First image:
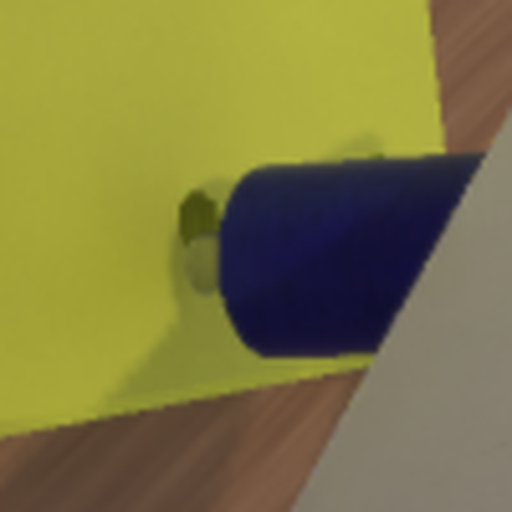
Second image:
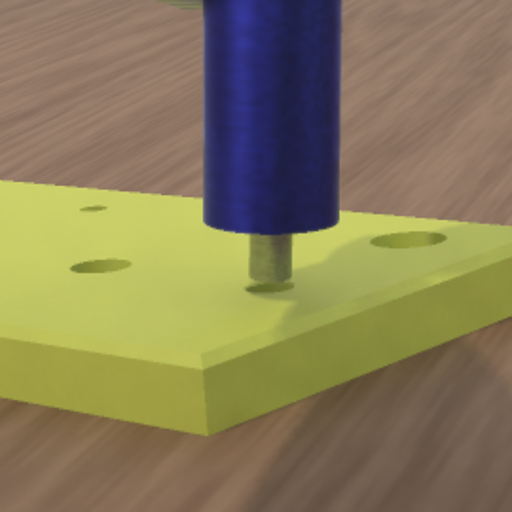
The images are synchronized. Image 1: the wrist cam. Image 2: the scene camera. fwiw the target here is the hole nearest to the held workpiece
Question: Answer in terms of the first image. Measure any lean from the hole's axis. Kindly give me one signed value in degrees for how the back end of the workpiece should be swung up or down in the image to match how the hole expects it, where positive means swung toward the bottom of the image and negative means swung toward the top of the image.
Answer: -3°
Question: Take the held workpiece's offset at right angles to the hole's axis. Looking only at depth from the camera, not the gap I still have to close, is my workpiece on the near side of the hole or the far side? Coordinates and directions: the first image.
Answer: It's on the near side.
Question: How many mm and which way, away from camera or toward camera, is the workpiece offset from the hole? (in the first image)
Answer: 2.7 mm toward the camera.
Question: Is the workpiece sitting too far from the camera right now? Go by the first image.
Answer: No
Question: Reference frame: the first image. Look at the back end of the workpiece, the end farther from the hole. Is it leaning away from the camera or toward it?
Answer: Away
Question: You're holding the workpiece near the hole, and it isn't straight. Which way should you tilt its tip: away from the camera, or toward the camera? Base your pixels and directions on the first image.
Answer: away
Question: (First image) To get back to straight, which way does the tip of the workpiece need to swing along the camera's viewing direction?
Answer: Away from the camera
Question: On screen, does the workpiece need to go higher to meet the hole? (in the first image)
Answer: Yes
